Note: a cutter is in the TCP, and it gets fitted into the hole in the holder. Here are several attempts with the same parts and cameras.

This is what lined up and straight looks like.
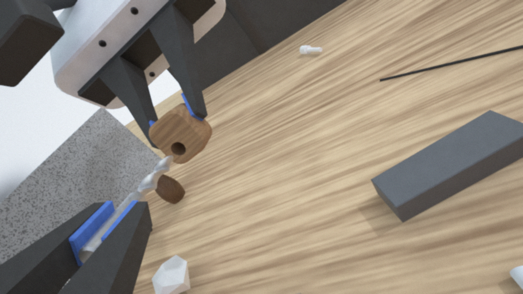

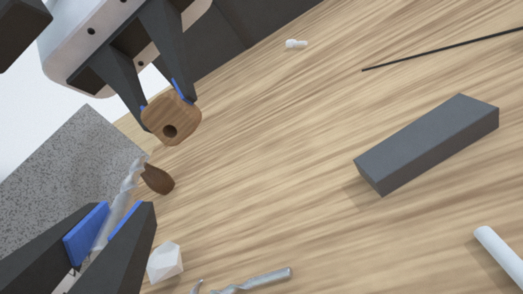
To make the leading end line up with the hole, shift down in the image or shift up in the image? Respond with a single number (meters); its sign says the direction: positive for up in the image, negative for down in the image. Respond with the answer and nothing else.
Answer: 0.0072

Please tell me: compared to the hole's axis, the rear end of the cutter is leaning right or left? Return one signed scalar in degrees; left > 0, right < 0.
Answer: -12

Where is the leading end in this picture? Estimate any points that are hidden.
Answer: (141, 160)

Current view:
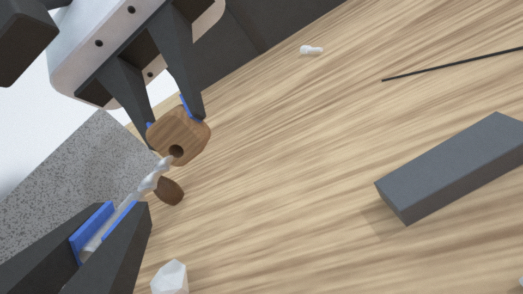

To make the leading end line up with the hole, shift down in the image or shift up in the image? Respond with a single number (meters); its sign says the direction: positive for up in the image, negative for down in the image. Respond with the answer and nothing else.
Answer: 0.0000

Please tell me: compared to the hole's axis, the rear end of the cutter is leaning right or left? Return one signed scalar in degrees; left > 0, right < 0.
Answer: 0

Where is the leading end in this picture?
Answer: (169, 160)

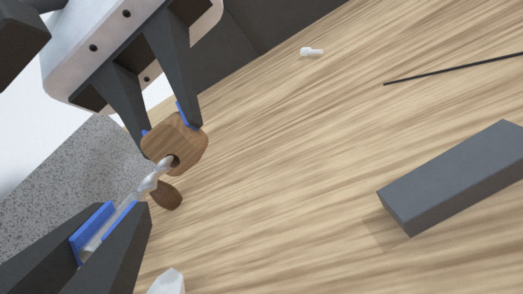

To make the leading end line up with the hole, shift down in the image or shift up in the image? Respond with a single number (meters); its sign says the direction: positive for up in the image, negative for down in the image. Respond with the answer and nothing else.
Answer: -0.0031

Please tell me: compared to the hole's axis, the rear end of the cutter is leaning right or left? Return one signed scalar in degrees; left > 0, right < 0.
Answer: 0

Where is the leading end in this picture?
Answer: (169, 160)
